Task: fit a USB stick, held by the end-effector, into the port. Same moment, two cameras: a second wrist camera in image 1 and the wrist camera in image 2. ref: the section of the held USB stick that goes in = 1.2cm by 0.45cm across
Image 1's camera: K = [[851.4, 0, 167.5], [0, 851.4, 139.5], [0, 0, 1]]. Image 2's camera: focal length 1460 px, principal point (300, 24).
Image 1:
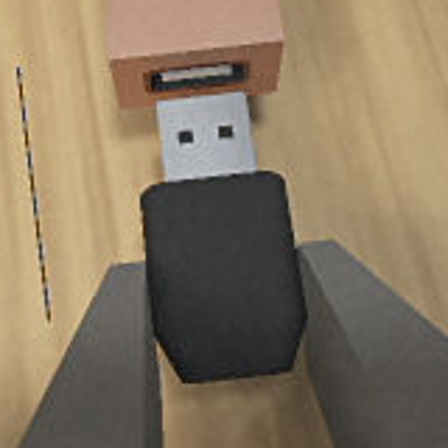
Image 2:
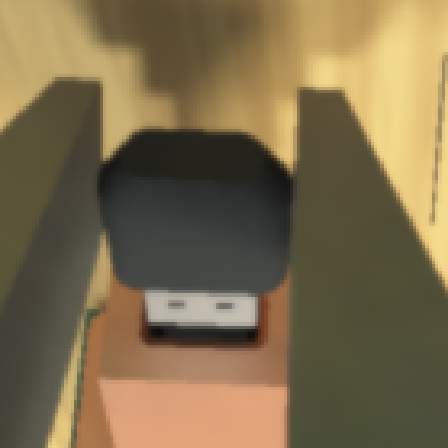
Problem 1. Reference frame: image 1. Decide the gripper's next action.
It's lined up and straight, so guide it straight in.
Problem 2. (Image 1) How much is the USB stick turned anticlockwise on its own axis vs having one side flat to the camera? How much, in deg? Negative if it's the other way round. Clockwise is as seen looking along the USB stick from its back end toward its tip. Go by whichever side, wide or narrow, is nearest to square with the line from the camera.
-3
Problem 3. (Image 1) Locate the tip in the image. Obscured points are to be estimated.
(200, 102)
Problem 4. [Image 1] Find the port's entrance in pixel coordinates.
(197, 77)
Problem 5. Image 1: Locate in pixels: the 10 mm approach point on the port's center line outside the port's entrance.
(205, 144)
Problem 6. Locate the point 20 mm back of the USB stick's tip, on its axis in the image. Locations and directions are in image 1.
(219, 245)
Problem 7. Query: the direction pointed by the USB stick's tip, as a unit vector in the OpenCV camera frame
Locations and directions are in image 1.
[-0.10, -0.92, 0.39]
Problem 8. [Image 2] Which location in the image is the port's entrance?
(204, 318)
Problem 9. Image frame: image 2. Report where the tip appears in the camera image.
(203, 306)
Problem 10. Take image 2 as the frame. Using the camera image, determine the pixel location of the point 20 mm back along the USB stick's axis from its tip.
(198, 229)
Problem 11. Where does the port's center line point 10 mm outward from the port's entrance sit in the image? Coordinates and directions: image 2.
(202, 284)
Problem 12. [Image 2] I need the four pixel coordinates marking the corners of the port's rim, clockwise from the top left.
(151, 295), (260, 299), (258, 342), (147, 338)
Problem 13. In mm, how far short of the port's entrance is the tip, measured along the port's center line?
3.9 mm
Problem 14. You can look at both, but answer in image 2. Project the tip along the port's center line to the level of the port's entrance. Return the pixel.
(204, 318)
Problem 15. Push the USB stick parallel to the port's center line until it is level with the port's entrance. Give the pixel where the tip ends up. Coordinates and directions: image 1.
(197, 77)
